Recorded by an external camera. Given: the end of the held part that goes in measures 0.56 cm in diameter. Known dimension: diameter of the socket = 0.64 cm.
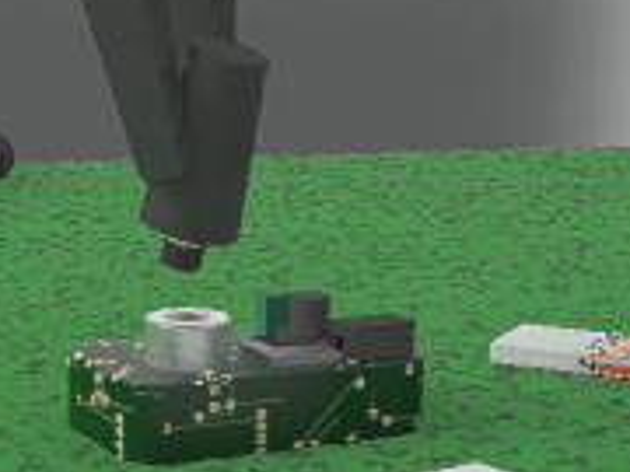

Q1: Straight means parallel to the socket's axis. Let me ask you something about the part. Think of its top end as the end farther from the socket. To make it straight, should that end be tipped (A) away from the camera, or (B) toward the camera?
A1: A

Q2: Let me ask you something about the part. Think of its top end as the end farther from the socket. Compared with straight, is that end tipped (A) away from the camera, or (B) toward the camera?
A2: B

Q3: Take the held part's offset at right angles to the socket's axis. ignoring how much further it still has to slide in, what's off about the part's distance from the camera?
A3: it's too close

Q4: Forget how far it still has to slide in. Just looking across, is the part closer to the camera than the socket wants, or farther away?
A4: closer
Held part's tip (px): (180, 263)
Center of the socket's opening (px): (187, 316)
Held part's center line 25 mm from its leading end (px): (224, 79)
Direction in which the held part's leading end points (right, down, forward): [-0.25, 0.85, 0.46]
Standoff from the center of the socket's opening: 8.6 mm
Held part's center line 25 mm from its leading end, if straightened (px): (180, 67)
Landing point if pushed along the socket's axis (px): (180, 328)
